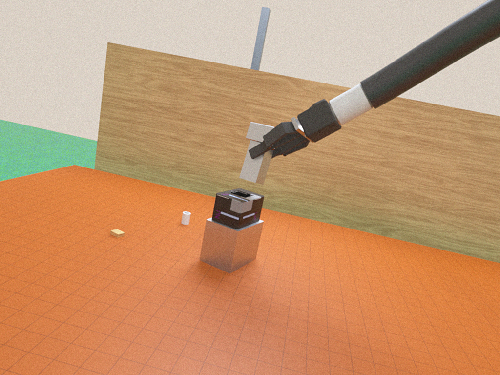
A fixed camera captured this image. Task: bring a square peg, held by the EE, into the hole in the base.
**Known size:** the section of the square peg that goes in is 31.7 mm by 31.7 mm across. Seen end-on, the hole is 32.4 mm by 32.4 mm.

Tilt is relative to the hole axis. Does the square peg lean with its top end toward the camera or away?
away
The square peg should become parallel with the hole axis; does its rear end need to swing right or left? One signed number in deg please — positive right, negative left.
-6
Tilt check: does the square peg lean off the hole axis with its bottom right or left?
left
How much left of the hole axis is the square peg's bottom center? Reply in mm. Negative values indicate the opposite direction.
-12
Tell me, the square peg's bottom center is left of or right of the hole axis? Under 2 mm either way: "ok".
right
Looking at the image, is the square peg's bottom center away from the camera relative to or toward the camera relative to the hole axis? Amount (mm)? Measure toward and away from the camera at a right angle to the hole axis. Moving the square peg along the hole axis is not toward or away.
Unclear from this view: somewhere between 28 mm toward and 1 mm away. I'd look again from closer, or from another side.
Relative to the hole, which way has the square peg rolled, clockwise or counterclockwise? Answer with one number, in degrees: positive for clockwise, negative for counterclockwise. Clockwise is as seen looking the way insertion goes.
0
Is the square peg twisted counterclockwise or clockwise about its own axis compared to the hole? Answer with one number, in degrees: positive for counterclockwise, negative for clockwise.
0
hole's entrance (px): [241, 194]
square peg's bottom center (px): [251, 181]
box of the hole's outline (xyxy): [228, 190, 254, 197]
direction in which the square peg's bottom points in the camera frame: [-0.29, 0.96, 0.02]
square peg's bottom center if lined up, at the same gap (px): [244, 179]
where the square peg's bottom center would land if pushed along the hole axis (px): [248, 196]
